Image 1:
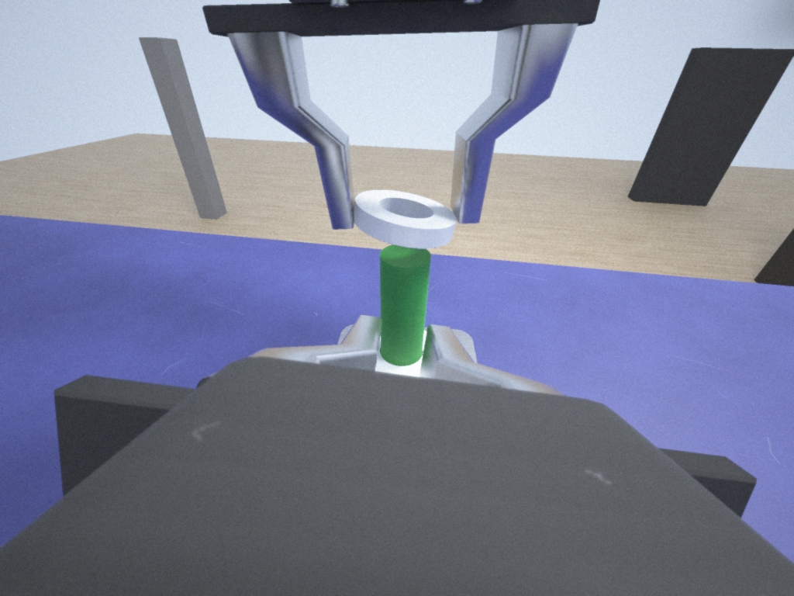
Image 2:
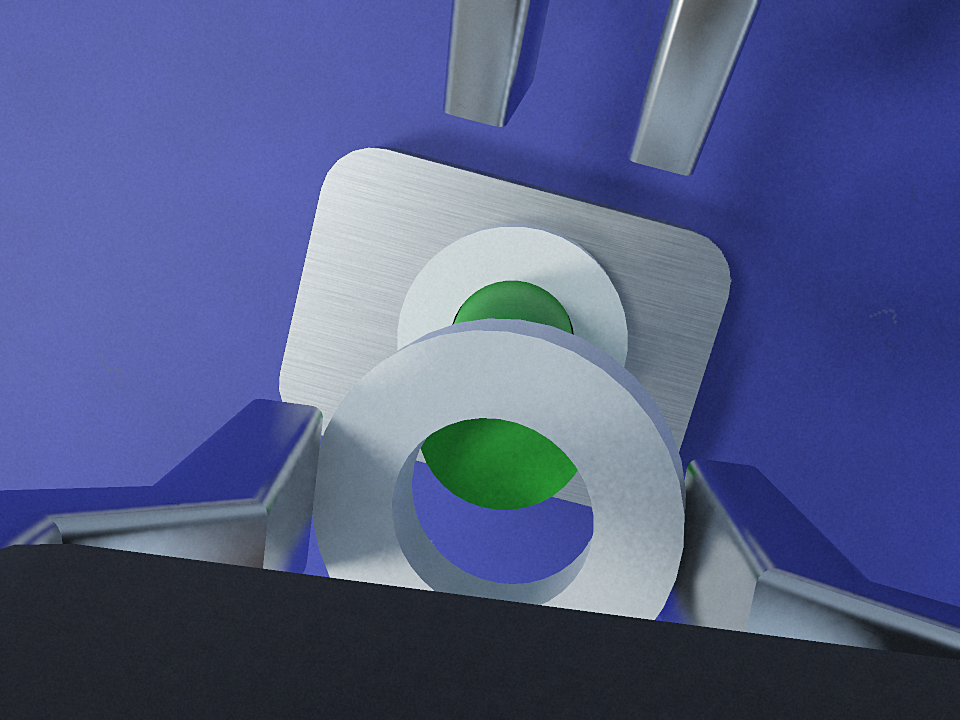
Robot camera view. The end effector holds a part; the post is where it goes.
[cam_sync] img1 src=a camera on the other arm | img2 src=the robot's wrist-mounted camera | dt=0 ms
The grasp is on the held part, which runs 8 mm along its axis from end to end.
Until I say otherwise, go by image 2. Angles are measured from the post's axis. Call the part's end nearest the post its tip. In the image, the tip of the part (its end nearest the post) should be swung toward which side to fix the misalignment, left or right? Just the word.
left

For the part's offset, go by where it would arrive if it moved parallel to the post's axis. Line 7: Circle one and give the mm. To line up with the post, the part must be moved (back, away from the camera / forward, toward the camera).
Forward, toward the camera, 4.7 mm

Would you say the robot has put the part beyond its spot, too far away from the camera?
Yes

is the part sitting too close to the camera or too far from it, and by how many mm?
too far from the camera, 4.7 mm

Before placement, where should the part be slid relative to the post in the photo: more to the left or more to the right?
It should be slid more to the left.

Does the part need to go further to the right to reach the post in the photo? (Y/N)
N
